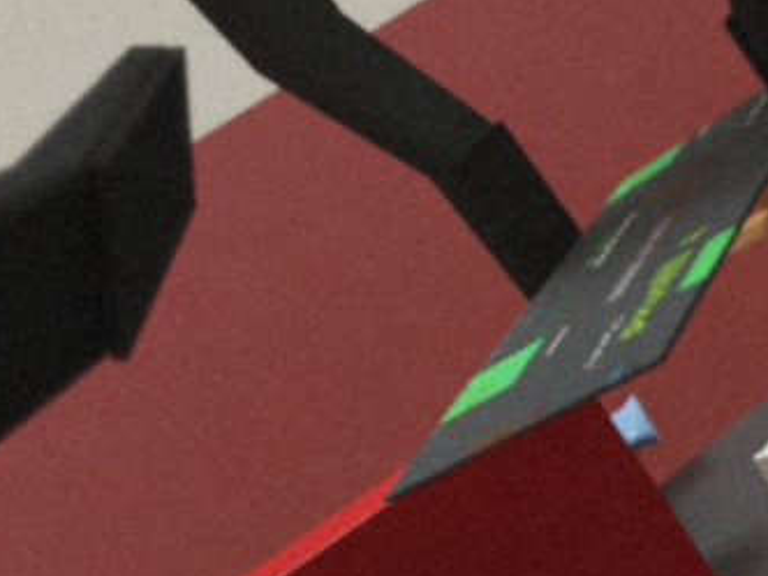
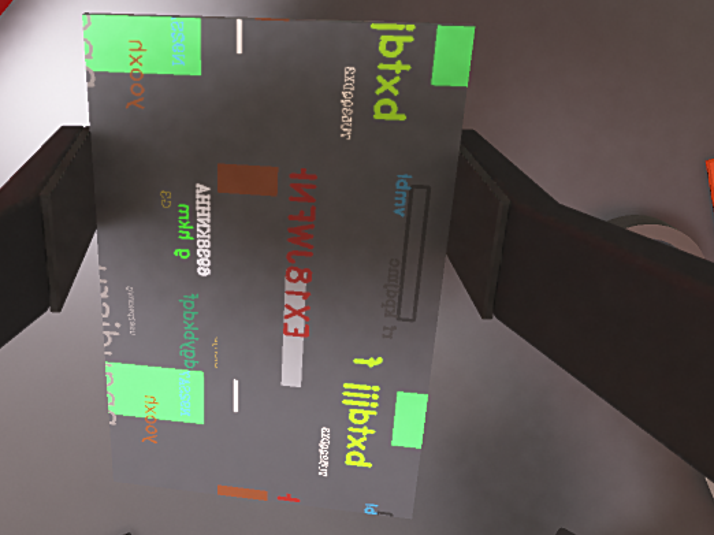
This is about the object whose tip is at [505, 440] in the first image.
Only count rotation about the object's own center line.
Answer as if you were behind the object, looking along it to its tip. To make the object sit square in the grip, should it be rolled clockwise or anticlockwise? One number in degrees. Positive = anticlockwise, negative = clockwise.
8
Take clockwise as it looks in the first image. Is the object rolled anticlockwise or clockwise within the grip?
anticlockwise
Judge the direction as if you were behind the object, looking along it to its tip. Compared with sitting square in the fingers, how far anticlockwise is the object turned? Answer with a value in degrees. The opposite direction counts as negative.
-8
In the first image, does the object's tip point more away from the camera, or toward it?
toward
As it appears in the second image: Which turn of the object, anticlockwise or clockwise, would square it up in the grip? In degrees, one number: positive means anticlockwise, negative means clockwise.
8
